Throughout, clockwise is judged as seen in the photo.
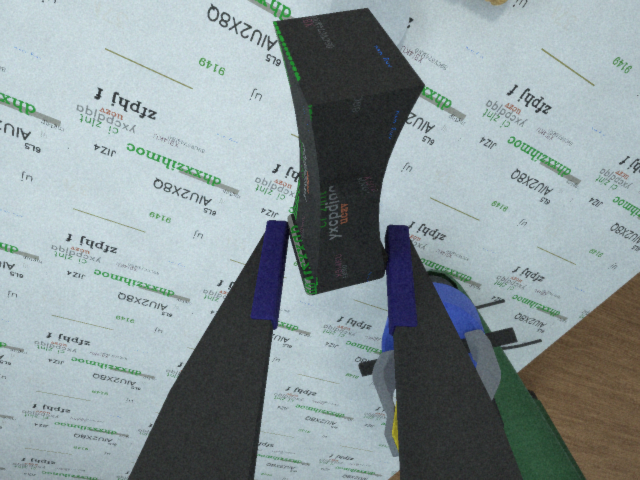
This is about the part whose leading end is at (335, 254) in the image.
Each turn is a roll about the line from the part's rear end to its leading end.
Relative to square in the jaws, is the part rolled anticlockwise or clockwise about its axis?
Anticlockwise

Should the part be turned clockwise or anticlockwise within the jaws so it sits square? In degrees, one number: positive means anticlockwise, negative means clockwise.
-19
